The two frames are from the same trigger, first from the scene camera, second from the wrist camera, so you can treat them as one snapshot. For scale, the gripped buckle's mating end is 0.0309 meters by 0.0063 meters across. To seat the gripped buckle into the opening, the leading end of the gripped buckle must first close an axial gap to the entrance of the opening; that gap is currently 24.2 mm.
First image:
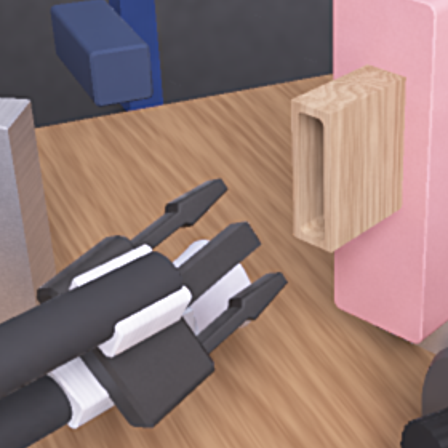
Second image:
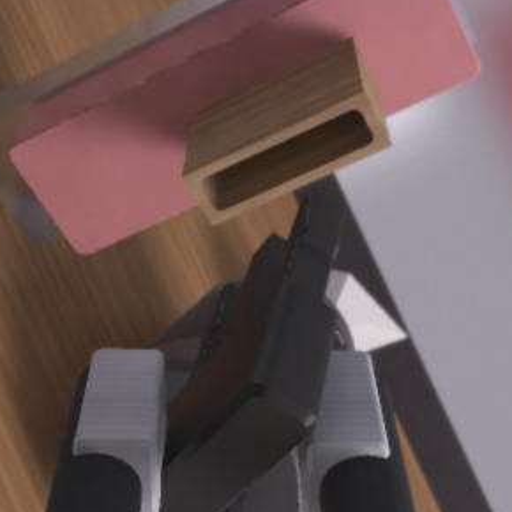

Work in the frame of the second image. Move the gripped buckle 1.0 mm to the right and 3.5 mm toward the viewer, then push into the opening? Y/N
No. Tilt the gripped buckle's rear end 11° to the right and 6° toward the viewer, pivoting on its leading end. Roll it 29° clockwise, as seen from its rear end. Then make that move, and push it straight in.

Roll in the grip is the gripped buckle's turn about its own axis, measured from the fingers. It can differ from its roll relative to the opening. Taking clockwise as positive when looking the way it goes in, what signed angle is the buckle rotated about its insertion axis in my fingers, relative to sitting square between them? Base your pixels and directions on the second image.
31°

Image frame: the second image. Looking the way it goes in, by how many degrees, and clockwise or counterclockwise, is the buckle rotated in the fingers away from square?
It's rotated 31° clockwise away from square.
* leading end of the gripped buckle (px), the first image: (247, 232)
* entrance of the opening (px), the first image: (311, 178)
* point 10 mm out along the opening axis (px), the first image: (282, 194)
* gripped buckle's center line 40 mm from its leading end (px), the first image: (109, 349)
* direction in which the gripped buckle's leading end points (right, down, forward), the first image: [0.56, -0.57, 0.61]
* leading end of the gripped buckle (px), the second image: (280, 252)
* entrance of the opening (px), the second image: (285, 161)
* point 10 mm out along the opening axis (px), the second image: (285, 188)
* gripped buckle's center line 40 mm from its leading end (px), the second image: (218, 451)
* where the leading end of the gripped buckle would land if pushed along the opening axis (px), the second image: (279, 179)
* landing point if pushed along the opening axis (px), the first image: (320, 191)
